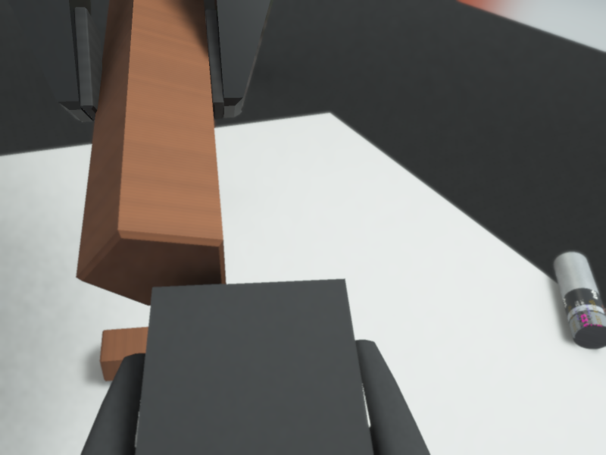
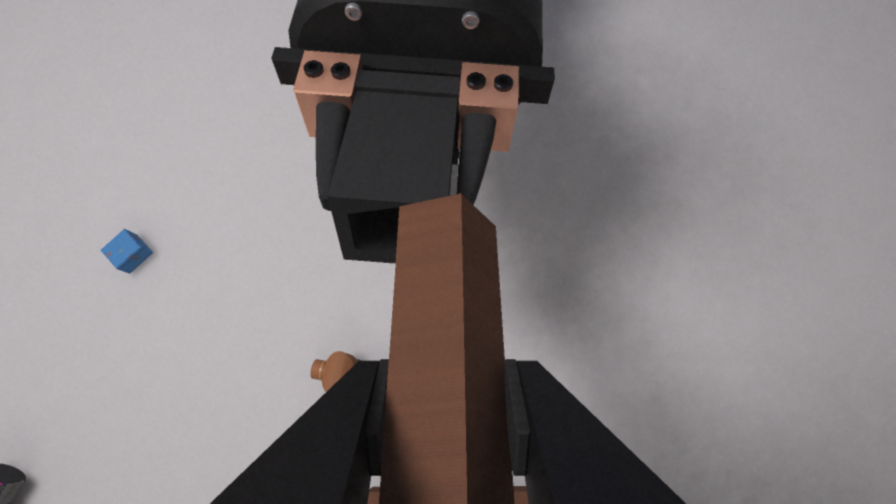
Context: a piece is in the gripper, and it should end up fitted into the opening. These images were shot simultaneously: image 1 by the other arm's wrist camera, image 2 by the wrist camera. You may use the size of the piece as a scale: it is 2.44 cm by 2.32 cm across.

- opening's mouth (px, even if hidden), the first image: (252, 318)
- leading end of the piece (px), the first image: (160, 274)
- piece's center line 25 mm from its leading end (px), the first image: (161, 159)
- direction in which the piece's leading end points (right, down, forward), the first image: [0.16, 0.82, -0.54]
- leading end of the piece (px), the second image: (444, 223)
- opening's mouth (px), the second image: (390, 235)
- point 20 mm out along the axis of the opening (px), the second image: (379, 299)
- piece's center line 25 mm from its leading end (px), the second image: (443, 314)
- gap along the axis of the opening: 3.6 mm
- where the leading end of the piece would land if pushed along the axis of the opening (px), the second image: (445, 212)
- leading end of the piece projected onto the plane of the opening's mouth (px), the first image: (158, 294)
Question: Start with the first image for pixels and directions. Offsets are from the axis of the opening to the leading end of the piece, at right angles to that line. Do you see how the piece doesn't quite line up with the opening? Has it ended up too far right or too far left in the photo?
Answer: It's ended up too far left.
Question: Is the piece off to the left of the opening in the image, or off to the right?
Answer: It's off to the left.
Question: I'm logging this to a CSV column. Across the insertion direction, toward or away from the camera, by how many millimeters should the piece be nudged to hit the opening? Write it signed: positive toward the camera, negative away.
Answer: -10.2
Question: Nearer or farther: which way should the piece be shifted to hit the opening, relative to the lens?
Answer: Farther
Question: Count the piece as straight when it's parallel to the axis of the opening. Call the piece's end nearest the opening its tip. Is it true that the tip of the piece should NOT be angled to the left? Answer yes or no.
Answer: no
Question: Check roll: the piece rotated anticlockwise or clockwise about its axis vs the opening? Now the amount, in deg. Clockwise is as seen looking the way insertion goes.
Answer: 2° anticlockwise
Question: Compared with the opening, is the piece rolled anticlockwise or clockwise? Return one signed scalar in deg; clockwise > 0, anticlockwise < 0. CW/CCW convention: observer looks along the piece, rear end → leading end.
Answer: -2
